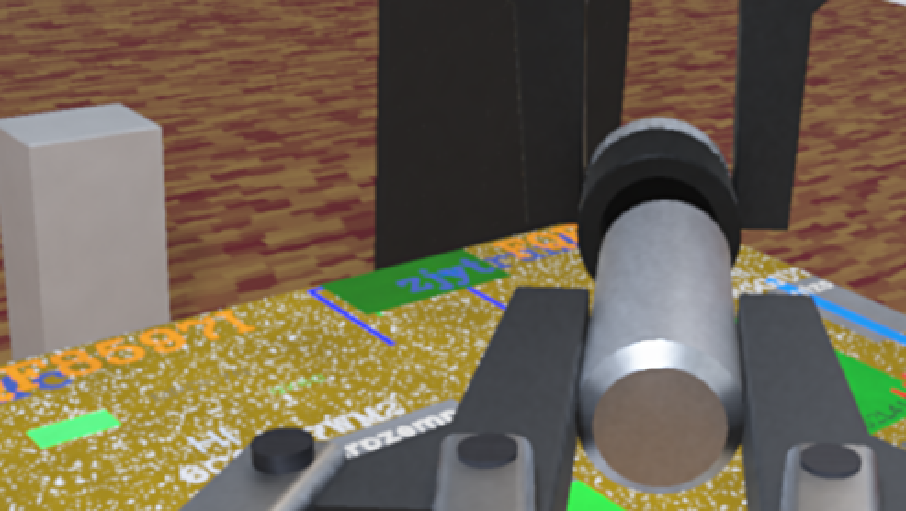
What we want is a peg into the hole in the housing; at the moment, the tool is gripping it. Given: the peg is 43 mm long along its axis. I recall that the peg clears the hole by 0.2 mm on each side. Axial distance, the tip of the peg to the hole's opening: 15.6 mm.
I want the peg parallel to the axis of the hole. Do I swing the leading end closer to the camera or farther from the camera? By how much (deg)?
Farther, 2.8 degrees
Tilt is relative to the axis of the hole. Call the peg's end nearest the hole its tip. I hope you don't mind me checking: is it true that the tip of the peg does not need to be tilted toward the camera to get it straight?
Yes
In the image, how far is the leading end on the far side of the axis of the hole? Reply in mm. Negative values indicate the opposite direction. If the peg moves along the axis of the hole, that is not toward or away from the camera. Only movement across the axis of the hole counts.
-2
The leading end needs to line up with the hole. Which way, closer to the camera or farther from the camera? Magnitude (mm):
Farther, 2 mm
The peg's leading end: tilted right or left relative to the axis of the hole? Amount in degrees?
Right, 1.4 degrees
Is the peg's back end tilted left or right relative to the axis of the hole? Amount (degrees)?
Left, 1.4 degrees
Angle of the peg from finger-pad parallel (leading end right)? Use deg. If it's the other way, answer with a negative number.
0.0
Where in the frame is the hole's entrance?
[659, 235]
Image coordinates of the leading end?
[665, 257]
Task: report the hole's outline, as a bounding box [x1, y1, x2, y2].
[599, 176, 719, 292]
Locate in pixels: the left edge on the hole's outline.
[598, 237]
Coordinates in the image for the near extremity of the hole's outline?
[657, 176]
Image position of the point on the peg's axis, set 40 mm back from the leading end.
[660, 412]
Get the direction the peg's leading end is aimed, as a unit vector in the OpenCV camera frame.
[0.01, -0.33, 0.94]
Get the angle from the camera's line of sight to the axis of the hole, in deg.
16.6 degrees
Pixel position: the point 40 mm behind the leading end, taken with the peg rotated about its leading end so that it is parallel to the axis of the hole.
[670, 392]
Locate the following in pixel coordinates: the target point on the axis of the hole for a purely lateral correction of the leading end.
[660, 273]
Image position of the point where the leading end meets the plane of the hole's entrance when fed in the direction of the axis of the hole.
[663, 220]
